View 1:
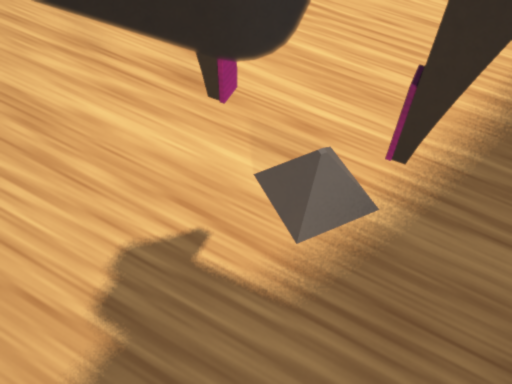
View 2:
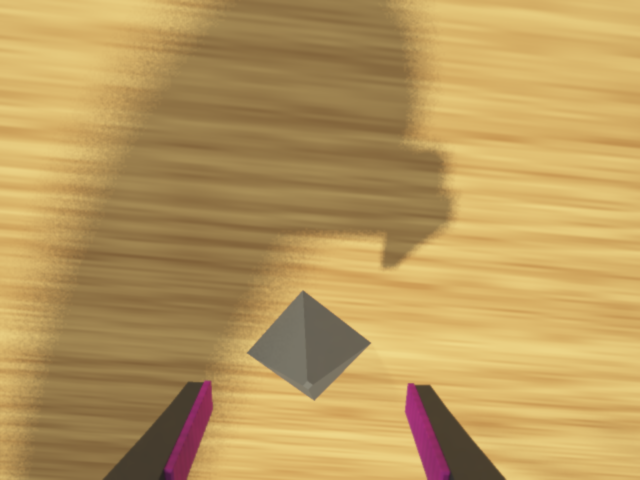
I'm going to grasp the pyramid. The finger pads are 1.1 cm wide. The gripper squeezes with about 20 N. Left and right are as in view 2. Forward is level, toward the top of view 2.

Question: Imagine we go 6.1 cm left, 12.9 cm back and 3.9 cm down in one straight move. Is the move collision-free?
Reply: Yes.
